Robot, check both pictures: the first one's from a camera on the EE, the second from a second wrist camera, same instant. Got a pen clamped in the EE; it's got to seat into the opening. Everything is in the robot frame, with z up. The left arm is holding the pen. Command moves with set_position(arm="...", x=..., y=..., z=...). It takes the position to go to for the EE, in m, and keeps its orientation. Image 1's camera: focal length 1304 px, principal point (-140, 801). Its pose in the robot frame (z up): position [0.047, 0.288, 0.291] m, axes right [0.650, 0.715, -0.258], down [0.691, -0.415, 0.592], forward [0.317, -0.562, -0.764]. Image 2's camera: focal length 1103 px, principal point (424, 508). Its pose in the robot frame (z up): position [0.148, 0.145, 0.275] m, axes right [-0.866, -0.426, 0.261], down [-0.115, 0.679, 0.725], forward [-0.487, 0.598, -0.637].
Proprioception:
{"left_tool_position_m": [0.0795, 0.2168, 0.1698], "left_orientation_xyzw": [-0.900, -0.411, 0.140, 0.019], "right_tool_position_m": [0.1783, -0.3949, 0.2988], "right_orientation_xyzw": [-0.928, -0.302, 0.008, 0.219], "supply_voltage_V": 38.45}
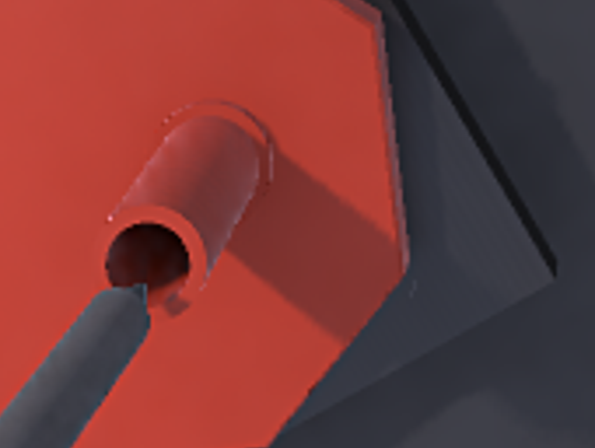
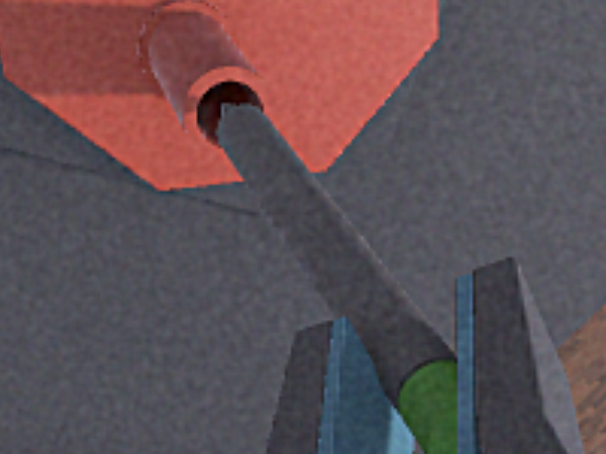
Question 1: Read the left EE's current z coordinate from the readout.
0.1698 m
